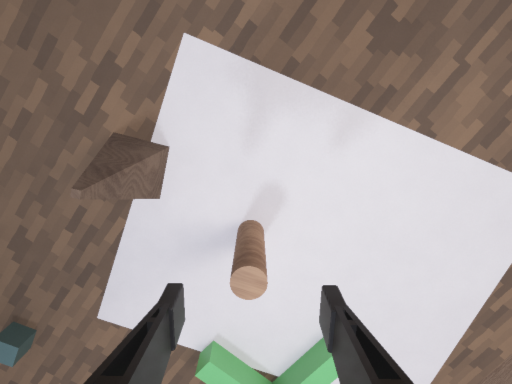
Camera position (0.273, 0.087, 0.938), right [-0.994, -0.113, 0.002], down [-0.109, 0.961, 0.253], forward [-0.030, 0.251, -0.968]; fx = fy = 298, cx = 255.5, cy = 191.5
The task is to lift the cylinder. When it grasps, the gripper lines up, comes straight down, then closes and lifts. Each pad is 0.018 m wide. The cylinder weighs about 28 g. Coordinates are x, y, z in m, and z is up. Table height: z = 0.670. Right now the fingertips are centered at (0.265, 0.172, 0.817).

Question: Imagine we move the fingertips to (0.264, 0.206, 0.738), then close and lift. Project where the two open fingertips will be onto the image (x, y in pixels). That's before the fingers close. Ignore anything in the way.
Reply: (207, 276) and (291, 278)

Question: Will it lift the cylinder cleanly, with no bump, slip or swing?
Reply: Yes

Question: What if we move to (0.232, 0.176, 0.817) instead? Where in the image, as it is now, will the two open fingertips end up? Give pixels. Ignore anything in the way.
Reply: (254, 315) and (387, 317)

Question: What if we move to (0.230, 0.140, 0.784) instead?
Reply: (264, 219) and (379, 221)

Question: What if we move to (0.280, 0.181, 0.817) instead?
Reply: (151, 314) and (284, 316)

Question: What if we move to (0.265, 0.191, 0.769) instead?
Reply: (200, 282) and (299, 283)

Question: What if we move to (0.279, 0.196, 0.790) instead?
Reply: (167, 307) and (277, 308)

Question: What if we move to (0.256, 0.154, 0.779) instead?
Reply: (216, 234) and (326, 236)

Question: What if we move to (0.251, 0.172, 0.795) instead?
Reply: (220, 279) and (337, 281)

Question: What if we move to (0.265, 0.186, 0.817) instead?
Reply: (183, 327) and (314, 329)
